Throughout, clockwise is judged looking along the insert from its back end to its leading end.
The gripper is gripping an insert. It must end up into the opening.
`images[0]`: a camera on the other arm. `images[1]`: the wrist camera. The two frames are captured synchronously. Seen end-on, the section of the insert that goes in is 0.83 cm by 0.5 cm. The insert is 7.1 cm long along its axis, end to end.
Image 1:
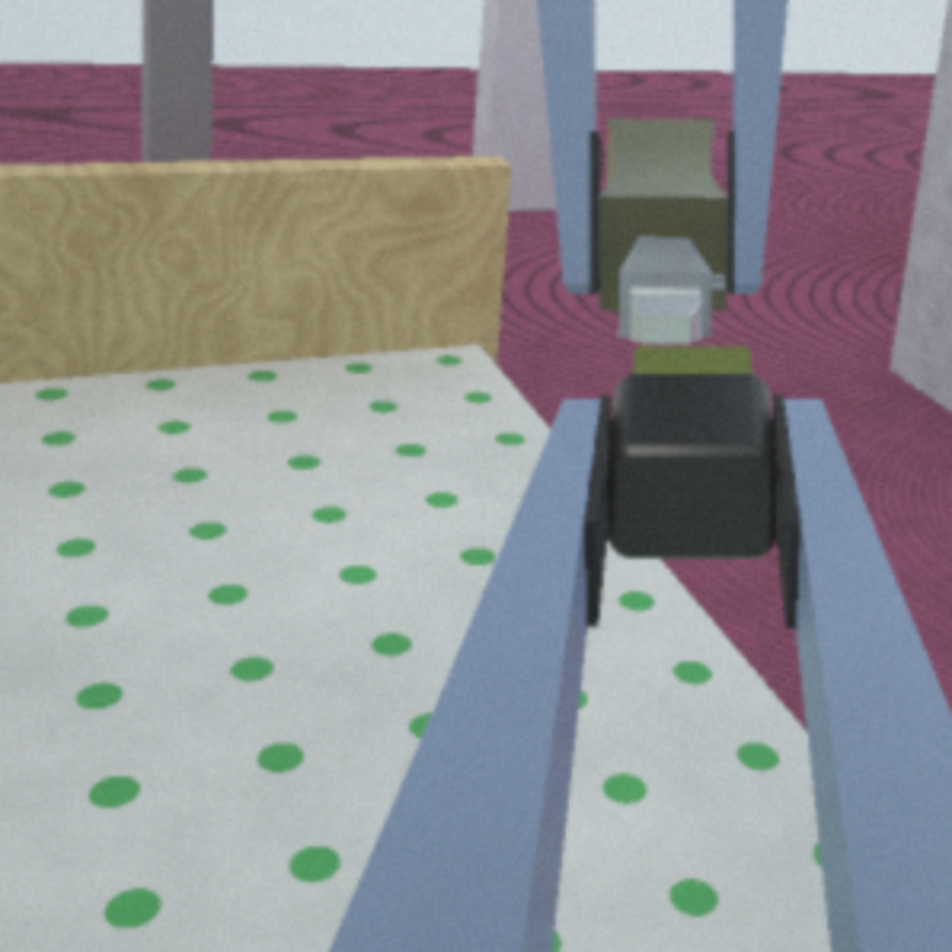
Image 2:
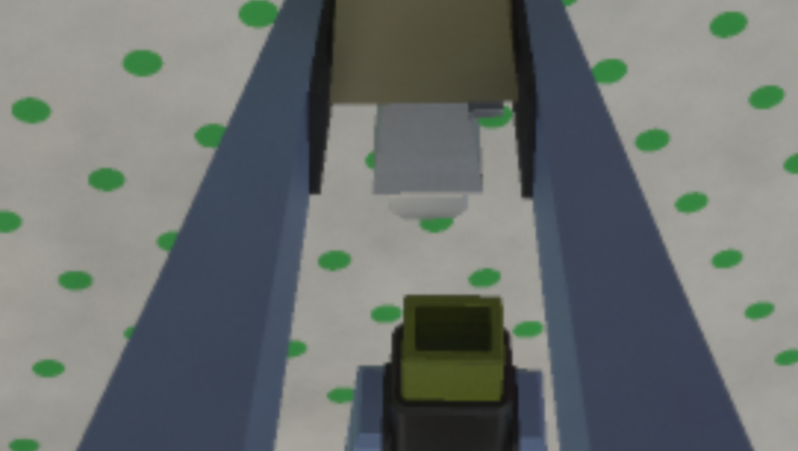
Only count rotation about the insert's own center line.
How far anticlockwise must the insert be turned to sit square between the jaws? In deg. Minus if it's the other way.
-1.2
